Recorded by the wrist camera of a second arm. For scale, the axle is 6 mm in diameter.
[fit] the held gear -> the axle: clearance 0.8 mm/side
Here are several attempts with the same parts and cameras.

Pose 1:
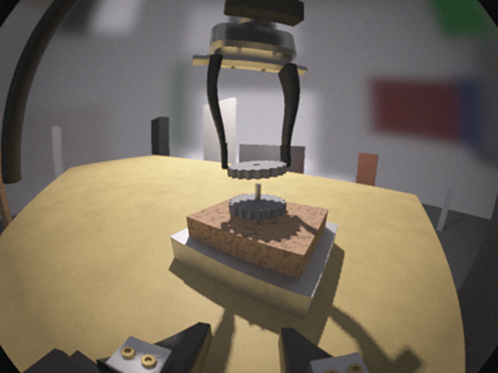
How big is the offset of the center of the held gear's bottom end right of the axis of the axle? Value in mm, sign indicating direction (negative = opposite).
-1.4

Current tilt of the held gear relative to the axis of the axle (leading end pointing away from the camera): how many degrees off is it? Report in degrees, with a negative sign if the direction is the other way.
1.4

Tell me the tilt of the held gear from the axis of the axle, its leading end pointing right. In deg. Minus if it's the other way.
4.2
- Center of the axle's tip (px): (258, 184)
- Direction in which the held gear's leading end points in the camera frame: [0.06, 0.96, 0.26]
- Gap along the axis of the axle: 9.4 mm

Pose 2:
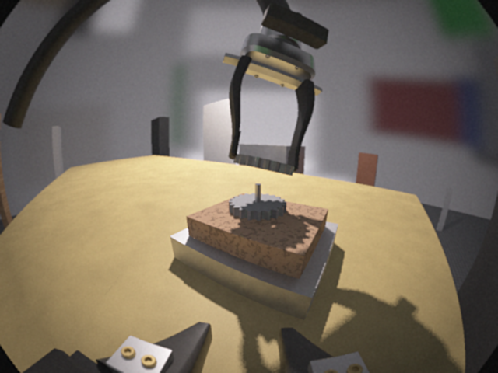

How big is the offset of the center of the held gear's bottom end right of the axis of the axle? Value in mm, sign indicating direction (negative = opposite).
3.8

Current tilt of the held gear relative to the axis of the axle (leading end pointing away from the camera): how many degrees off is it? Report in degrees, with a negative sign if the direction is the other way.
-9.3

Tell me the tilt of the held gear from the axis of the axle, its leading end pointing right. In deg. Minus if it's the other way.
-11.4
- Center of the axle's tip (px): (258, 184)
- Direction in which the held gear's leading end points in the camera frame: [-0.22, 0.97, 0.10]
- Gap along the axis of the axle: 13.6 mm

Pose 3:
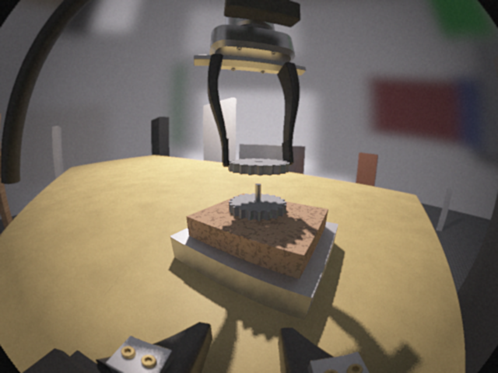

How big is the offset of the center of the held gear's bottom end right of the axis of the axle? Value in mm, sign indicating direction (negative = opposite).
0.0

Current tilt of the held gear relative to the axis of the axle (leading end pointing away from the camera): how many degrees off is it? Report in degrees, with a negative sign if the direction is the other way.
0.0

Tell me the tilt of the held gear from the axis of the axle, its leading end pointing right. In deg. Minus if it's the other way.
0.0
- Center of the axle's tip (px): (258, 184)
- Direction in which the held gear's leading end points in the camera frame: [-0.01, 0.97, 0.25]
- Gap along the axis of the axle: 12.6 mm

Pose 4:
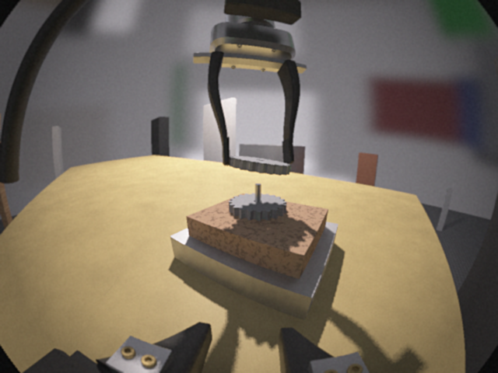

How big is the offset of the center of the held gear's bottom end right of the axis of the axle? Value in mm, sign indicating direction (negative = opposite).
0.4

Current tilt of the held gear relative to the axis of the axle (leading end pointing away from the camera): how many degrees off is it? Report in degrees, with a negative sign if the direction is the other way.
-1.7

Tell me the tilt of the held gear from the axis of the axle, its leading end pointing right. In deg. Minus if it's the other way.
-7.1
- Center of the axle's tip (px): (258, 184)
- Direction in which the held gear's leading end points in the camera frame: [-0.13, 0.97, 0.22]
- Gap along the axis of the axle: 14.1 mm

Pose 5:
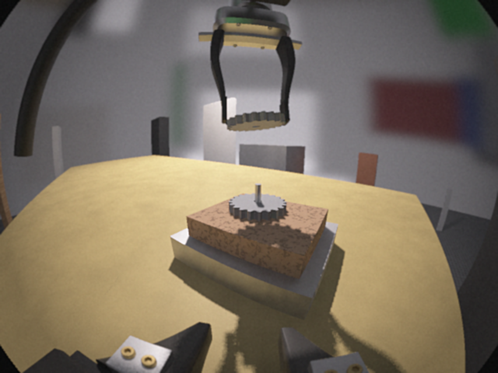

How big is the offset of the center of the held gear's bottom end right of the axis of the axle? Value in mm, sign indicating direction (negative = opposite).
-2.7

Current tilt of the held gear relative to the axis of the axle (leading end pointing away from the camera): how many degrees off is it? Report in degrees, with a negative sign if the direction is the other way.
-5.2

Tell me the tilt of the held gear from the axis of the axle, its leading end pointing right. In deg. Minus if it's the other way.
6.5
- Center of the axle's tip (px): (258, 184)
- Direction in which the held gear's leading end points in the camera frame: [0.10, 0.98, 0.15]
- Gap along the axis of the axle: 51.6 mm

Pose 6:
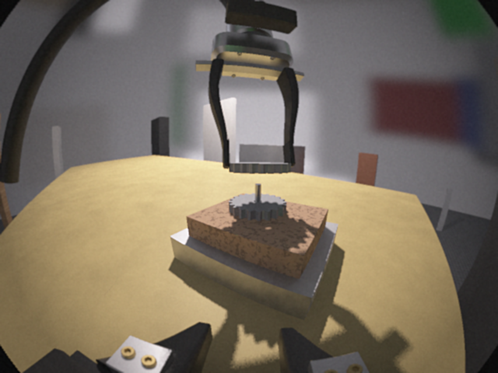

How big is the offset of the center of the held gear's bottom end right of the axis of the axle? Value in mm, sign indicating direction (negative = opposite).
1.1

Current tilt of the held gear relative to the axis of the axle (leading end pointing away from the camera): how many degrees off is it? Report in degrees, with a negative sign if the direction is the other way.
-5.9

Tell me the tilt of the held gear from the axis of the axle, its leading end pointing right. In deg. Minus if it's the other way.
0.8
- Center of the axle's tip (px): (258, 184)
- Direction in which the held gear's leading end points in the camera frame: [0.00, 0.99, 0.14]
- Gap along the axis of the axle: 11.9 mm

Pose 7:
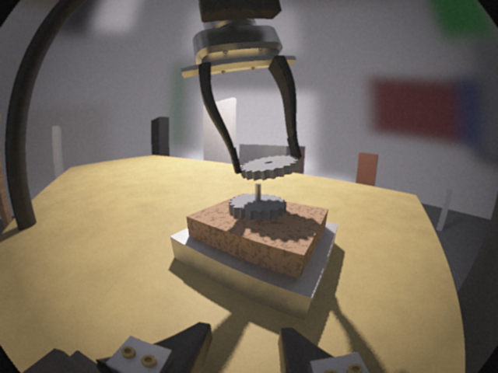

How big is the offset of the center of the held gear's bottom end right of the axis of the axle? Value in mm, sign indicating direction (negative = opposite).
10.2

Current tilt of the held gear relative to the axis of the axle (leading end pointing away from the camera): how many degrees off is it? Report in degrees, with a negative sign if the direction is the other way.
6.2

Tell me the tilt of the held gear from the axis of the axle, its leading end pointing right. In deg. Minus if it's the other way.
10.9
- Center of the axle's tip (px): (258, 184)
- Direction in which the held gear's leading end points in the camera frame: [0.19, 0.93, 0.33]
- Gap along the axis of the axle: 11.6 mm

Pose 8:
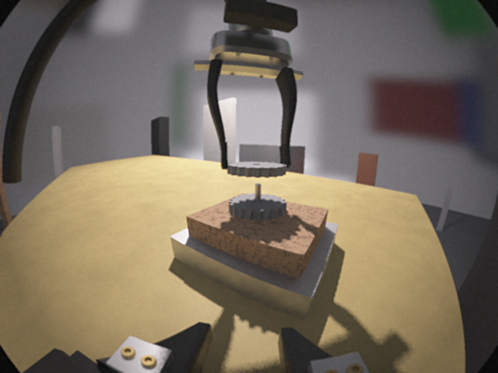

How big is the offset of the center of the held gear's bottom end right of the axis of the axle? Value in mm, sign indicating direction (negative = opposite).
-1.9

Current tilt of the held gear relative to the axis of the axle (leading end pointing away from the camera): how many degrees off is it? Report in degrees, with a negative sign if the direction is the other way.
-1.4

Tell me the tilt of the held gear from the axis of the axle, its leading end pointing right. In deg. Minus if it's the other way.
-0.1
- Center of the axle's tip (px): (258, 184)
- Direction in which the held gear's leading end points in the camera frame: [-0.01, 0.98, 0.22]
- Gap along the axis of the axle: 9.6 mm
